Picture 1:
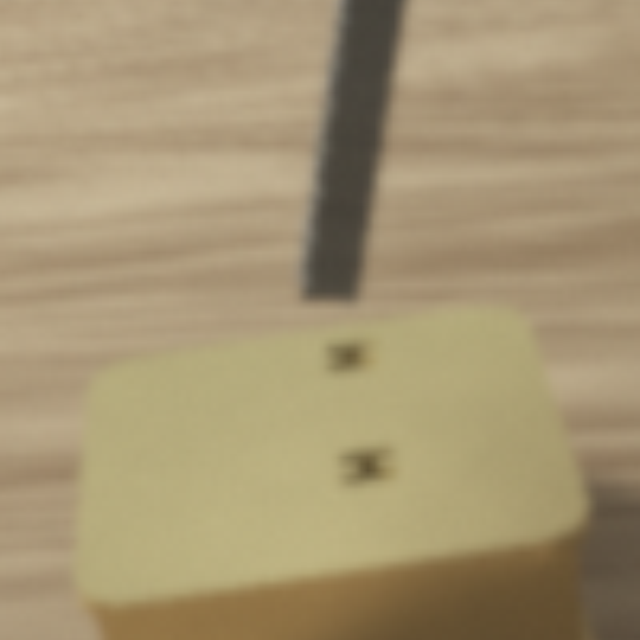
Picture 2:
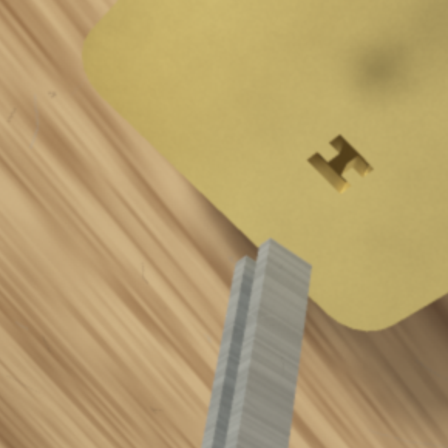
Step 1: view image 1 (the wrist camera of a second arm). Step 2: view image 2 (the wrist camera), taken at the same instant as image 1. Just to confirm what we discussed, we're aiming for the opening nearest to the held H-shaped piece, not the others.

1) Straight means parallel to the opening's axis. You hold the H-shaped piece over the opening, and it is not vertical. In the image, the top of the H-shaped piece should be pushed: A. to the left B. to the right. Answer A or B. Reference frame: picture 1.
A
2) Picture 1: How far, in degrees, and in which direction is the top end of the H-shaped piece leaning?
15° to the right
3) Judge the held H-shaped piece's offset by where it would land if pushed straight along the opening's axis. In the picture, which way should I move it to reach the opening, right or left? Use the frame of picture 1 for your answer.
right
